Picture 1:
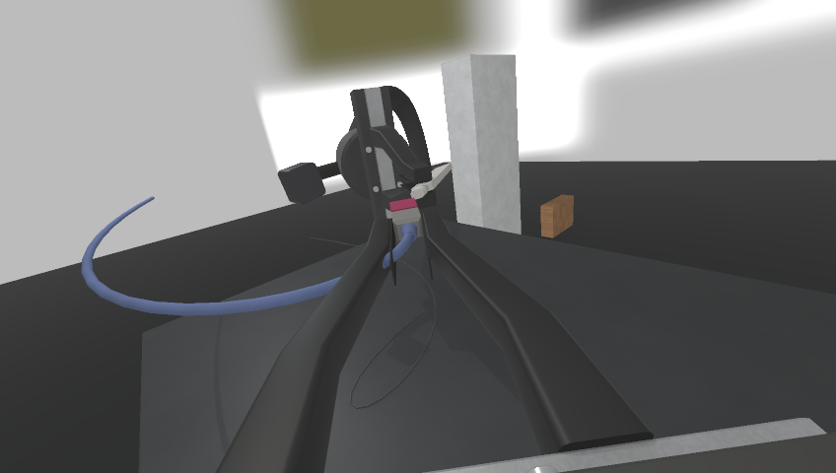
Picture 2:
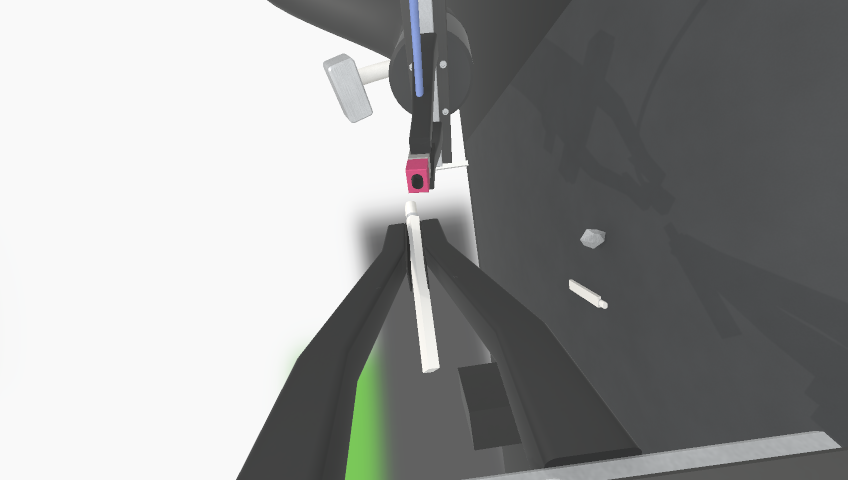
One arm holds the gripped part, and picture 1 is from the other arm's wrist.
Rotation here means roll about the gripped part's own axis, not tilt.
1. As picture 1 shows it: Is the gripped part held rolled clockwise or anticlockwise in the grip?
anticlockwise

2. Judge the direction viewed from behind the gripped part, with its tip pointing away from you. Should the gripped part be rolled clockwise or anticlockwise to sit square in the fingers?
anticlockwise

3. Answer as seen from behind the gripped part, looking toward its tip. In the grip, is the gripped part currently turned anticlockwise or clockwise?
clockwise

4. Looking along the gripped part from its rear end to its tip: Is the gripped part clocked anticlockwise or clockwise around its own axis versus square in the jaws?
clockwise
